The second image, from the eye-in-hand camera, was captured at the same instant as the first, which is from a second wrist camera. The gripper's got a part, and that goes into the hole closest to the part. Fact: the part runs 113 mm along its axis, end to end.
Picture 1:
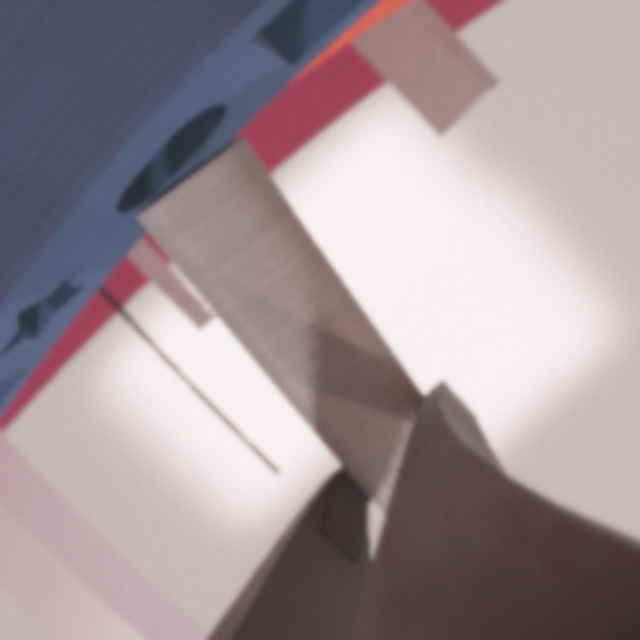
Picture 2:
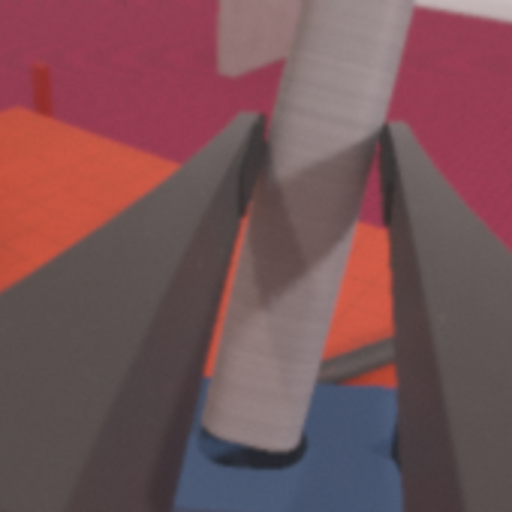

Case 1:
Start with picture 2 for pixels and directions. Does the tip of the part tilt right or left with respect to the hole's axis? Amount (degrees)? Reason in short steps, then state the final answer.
Tip at [250, 429]
50 mm back along its center line: [298, 236]
If it were straight, that would be at [246, 256]
The difference has a component of 53.7 px right
At about 4.8 px/mm, that's 53.7 / 4.8 = 11.2 mm
Its tail end leans asin(11.2 / 50) = 13° that way, so its tip points left
Answer: Left, 13°

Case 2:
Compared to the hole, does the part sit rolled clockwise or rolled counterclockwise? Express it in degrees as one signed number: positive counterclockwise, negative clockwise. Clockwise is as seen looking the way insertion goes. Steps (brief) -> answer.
Across its tip, its midline runs from [203, 418] to [298, 440]
Matched to the hole, that would run from [202, 418] to [298, 440]
So it's rolled about 1° clockwise
Answer: -1

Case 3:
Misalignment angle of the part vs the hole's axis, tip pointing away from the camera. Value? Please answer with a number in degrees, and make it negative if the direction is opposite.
-15
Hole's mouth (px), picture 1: [171, 159]
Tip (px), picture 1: [188, 174]
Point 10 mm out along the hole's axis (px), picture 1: [207, 198]
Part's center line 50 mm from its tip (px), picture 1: [342, 378]
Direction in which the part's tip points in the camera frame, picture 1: [-0.48, -0.70, -0.53]
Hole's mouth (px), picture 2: [252, 442]
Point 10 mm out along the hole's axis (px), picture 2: [251, 414]
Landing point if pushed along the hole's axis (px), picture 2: [250, 442]
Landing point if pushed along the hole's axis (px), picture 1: [172, 157]
